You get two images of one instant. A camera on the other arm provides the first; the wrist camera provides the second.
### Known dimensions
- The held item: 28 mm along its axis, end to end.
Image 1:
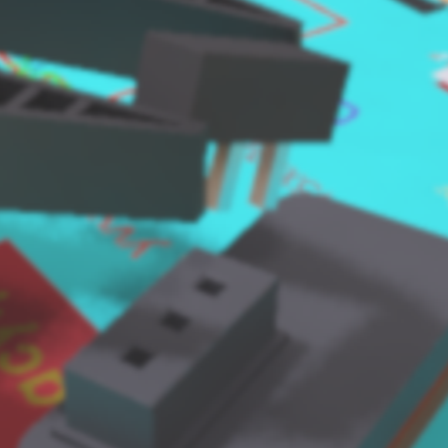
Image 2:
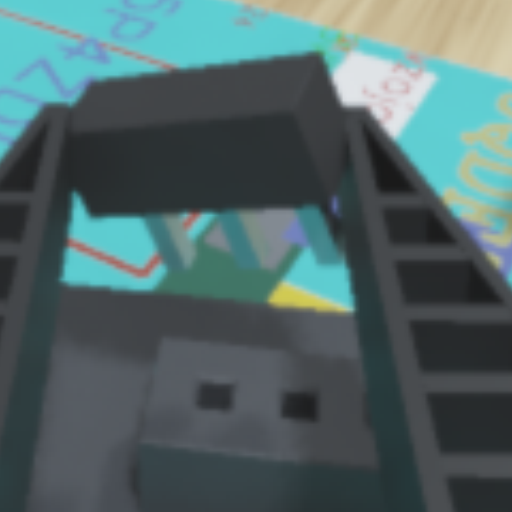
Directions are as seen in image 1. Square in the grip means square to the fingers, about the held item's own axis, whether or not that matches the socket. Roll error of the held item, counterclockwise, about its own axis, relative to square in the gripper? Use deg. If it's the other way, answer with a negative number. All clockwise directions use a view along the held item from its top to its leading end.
-23

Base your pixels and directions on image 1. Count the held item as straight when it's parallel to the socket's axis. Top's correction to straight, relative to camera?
18° toward the camera.

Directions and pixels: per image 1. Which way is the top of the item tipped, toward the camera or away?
away

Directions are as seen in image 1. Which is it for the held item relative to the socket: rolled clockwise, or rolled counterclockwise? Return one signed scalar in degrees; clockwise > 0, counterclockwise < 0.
+15

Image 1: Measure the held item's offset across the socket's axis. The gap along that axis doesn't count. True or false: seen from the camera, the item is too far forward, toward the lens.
False

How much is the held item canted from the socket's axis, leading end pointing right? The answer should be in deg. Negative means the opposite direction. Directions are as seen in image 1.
-12
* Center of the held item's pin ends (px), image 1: (215, 208)
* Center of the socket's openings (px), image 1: (175, 318)
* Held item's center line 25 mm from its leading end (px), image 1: (250, 63)
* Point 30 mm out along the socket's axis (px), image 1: (176, 173)
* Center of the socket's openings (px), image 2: (298, 402)
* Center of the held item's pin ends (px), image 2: (254, 259)
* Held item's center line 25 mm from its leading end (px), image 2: (188, 109)
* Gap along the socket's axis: 21 mm
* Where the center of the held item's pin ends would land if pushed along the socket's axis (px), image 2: (253, 375)
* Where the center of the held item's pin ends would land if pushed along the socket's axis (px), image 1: (212, 305)
